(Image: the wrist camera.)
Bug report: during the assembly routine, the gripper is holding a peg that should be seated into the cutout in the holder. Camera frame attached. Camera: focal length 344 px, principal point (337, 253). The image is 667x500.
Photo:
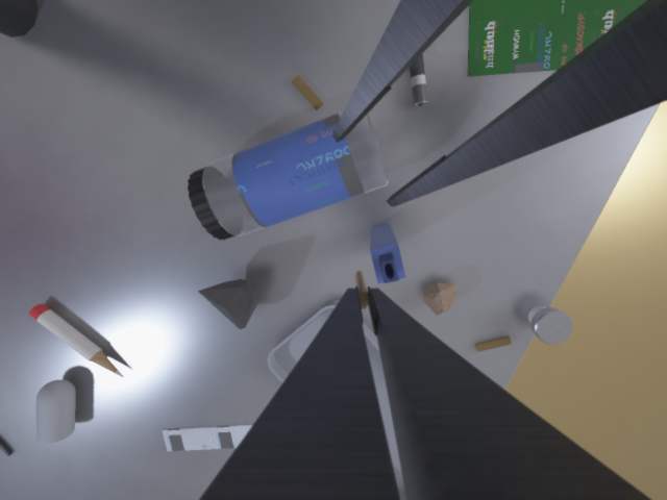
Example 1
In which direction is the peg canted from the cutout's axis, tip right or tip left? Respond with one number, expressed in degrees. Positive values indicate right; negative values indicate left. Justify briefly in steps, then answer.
Tip at (359, 278)
20 mm back along its center line: (362, 292)
If it were straight, that would be at (357, 289)
The difference has a component of 4.6 px right
At about 2.25 px/mm, that's 4.6 / 2.25 = 2.0 mm
Its back end leans asin(2.0 / 20) = 6° that way, so its tip points left
Final answer: -6

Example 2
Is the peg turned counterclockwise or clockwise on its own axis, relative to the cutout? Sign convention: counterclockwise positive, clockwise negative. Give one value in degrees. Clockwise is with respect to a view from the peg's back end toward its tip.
-15

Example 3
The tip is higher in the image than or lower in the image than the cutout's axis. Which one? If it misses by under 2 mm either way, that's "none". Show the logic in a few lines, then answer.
Tip at (359, 278), cutout at (389, 271)
Gap along the axis ≈ 4.0 mm
Pushed straight in, it lands at (359, 276)
Its miss has a component of 5.4 px down in the image
Scale that way ≈ 1.9 px/mm
Offset = 5.4 / 1.9 = 2.8 mm
Final answer: Lower

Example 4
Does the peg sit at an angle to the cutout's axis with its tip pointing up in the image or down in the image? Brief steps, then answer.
Tip at (359, 278)
20 mm back along its center line: (362, 292)
If it were straight, that would be at (357, 289)
The difference has a component of 2.6 px down in the image
At about 2.15 px/mm, that's 2.6 / 2.15 = 1.2 mm
Its back end leans asin(1.2 / 20) = 3° that way, so its tip points up in the image
Final answer: Up
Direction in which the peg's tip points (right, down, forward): [0.00, -0.26, 0.97]
